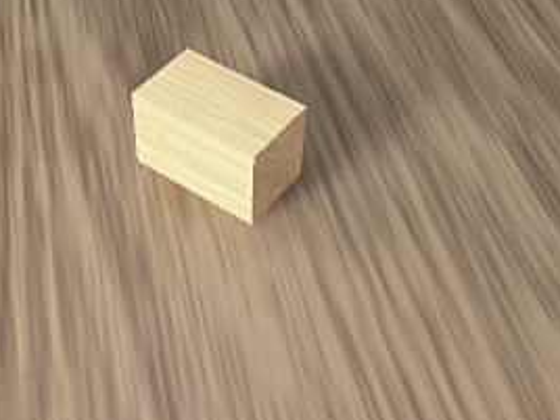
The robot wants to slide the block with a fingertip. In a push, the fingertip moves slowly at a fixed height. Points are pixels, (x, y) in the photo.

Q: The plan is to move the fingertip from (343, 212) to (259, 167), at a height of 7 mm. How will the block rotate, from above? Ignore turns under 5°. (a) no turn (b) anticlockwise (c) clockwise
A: a
